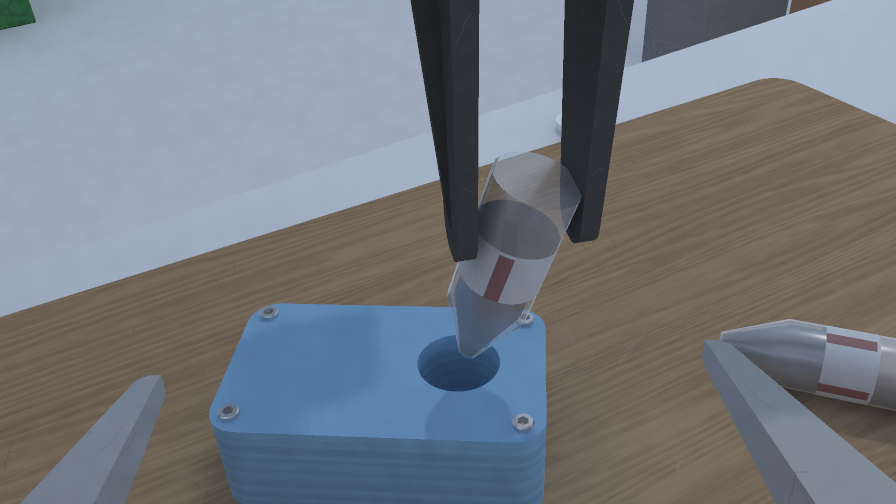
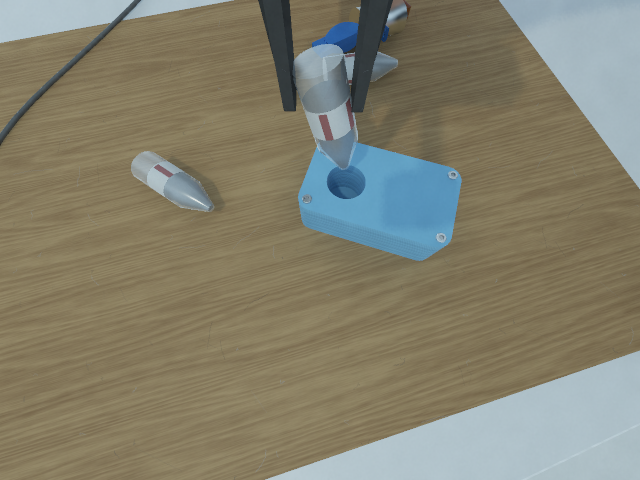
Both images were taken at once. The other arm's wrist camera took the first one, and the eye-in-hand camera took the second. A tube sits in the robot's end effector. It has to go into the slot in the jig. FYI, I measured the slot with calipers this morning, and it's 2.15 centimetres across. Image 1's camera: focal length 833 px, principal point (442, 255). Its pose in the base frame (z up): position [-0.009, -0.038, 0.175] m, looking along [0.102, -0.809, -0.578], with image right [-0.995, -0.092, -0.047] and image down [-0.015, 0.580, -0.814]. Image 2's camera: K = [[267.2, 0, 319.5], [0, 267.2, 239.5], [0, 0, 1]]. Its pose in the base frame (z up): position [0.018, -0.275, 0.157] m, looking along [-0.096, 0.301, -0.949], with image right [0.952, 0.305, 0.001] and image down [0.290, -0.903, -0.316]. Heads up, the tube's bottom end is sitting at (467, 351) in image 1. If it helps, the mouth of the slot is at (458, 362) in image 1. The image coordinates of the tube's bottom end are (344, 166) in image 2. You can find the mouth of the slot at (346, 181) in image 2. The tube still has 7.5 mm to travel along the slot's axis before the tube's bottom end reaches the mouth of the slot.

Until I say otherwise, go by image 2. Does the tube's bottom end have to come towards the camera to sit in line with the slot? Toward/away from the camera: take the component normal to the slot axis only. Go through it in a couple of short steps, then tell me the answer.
Image 2: bottom at (344, 166), slot at (346, 181)
Image 1: bottom at (467, 351), slot at (458, 362)
Let g be the gap along the axis, d the offset away from image 2's camera, and s the offset to the right in image 2
s ≈ -2.3 mm
In image 2 it looks 7.6 mm out along the axis: 0.52 g + 0.86 d + 0.01 s = 7.6
In image 1 it looks 2.6 mm out along the axis: 0.74 g - 0.68 d - 0.02 s = 2.6
Solving: g = 7.5 mm, d = 4.4 mm
Answer: yes
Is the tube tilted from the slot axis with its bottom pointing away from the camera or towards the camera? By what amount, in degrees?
towards, 7°
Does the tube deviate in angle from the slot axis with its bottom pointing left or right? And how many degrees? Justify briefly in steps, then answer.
Bottom at (344, 166)
50 mm back along its center line: (319, 73)
If it were straight, that would be at (356, 84)
The difference has a component of 39.7 px left
At about 2.77 px/mm, that's 39.7 / 2.77 = 14.3 mm
Its back end leans asin(14.3 / 50) = 17° that way, so its bottom points right
Answer: right, 17°
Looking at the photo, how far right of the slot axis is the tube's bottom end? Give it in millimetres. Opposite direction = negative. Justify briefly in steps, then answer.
Bottom at (344, 166), slot at (346, 181)
Gap along the axis ≈ 7.5 mm
Pushed straight in, it lands at (343, 174)
Its miss has a component of 4.2 px left
Scale that way ≈ 1.81 px/mm
Offset = 4.2 / 1.81 = 2.3 mm
Answer: -2.3
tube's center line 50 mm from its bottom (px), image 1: (530, 195)
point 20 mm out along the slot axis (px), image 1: (455, 301)
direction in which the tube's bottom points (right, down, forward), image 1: [-0.25, 0.73, 0.64]
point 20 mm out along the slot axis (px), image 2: (350, 159)
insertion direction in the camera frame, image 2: [0.00, 0.32, 0.95]
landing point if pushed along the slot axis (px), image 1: (468, 373)
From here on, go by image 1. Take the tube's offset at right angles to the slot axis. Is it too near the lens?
Yes
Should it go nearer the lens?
No
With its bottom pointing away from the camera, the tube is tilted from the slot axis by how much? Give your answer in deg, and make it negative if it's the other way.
6
